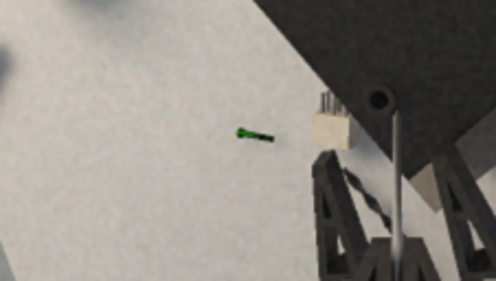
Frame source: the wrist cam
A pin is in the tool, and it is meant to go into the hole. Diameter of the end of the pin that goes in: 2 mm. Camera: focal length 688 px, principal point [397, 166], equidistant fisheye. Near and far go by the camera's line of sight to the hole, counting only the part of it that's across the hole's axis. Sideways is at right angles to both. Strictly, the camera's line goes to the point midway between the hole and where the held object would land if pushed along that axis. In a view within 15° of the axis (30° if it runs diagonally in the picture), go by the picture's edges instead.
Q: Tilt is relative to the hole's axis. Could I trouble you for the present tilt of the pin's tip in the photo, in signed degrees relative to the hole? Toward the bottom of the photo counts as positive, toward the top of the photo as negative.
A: -30°

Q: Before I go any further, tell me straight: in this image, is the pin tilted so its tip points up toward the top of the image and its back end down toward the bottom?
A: Yes

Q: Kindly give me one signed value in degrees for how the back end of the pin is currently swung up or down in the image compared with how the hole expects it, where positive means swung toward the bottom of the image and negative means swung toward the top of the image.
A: +30°

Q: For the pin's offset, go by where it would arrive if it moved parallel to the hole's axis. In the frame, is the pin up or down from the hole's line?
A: It's down from the line in the frame.

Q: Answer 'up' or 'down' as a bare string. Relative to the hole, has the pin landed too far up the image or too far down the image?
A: down

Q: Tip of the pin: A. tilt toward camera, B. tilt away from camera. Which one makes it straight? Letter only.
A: A

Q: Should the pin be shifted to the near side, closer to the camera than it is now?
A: No

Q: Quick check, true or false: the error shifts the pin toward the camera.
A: True

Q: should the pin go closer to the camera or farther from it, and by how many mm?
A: farther from the camera, 7 mm
